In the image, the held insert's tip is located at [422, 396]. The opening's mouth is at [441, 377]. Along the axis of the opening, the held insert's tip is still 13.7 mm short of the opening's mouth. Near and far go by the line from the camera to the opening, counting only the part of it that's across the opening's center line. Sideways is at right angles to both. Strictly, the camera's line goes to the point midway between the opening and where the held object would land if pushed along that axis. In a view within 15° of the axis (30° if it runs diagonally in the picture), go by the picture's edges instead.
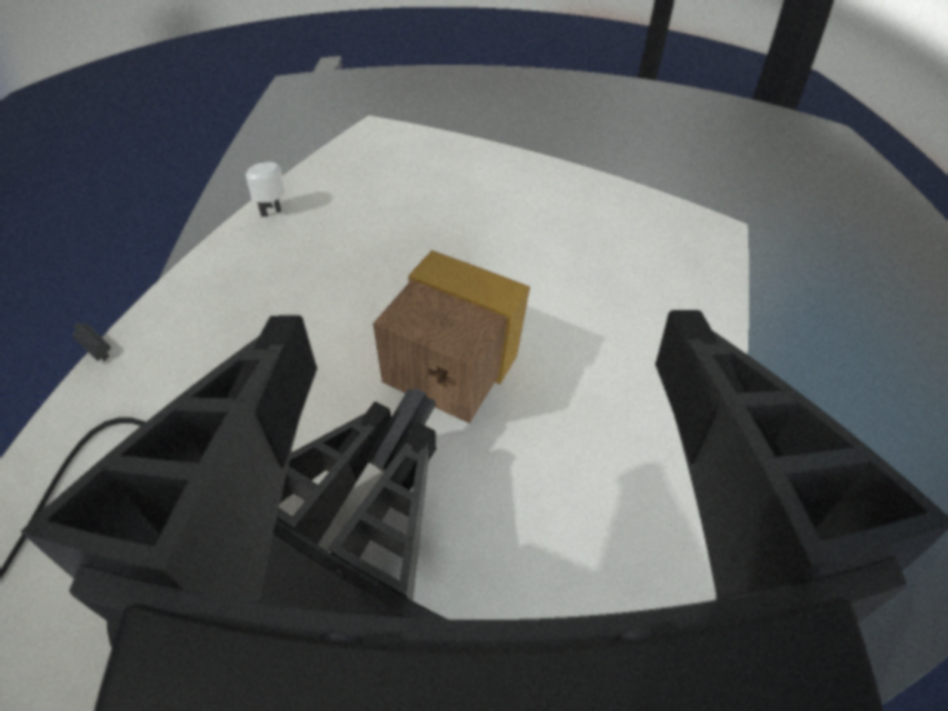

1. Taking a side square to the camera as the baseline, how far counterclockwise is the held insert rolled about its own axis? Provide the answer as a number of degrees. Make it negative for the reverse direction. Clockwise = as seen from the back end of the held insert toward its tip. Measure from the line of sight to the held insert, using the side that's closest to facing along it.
19
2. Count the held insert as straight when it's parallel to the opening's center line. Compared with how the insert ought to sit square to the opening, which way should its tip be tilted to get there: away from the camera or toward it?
Away from the camera
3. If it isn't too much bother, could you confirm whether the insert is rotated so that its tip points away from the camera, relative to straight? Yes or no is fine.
No
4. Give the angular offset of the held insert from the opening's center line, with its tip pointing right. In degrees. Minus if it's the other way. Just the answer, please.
-4
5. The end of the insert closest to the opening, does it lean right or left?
It leans left.
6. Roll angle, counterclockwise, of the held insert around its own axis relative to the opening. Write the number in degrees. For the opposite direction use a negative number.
0
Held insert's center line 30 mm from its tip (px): [390, 451]
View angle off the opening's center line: 59°
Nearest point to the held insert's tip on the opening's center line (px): [427, 398]
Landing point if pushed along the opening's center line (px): [437, 375]
